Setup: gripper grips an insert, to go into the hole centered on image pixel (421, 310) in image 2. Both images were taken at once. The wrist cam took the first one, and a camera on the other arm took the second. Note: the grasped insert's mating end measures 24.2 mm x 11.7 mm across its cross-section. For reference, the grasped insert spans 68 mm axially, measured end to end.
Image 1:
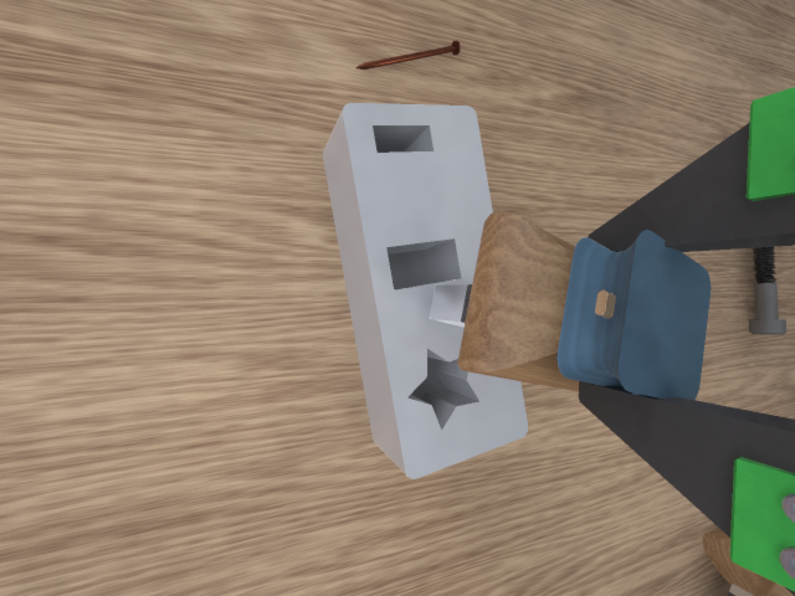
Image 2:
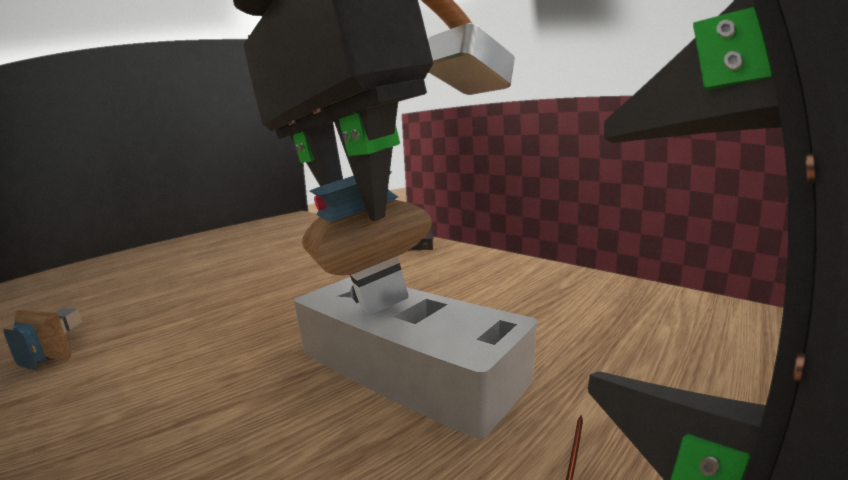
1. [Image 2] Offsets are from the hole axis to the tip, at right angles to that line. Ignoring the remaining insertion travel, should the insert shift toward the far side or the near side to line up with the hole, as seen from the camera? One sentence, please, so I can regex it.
It should shift toward the near side.

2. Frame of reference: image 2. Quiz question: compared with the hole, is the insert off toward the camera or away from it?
Away from it

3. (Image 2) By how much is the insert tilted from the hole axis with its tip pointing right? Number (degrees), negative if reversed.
10.2

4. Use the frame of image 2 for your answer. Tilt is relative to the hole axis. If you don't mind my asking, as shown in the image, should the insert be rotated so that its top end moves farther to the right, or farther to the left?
Its top end should move 10.2° farther to the right.

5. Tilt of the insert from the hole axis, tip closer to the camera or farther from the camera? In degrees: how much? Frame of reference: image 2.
Farther, 3.8 degrees

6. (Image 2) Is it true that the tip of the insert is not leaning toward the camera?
Yes

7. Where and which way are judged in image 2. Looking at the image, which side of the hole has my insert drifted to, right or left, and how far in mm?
Left, 18.7 mm

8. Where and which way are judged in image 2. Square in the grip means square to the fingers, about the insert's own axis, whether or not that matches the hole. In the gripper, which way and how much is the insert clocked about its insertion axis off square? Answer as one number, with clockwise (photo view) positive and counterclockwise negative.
9.7°

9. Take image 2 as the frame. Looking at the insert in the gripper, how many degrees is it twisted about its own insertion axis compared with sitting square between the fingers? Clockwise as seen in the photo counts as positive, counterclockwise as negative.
9.7°

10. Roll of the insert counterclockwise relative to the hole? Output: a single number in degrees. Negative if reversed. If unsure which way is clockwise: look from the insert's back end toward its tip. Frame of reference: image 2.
-23.1

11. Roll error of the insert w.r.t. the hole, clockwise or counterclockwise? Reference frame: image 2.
Clockwise
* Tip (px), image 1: (456, 309)
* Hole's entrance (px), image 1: (425, 263)
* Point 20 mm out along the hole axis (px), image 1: (453, 255)
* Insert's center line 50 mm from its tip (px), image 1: (589, 317)
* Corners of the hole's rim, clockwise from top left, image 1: (386, 247), (454, 238), (461, 278), (394, 290)
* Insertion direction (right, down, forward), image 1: [-0.37, 0.04, 0.93]
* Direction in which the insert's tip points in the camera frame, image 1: [-0.53, -0.02, 0.85]
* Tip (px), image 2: (384, 303)
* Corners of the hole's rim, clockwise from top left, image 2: (392, 316), (426, 298), (448, 304), (415, 324)
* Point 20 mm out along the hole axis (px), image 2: (418, 274)
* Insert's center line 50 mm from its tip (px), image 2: (358, 215)
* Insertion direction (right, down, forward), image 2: [0.05, 0.97, 0.25]
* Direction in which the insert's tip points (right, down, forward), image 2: [0.22, 0.92, 0.32]
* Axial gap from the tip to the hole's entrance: 2.7 mm
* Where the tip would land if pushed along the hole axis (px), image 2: (385, 308)
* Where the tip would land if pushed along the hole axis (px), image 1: (452, 309)
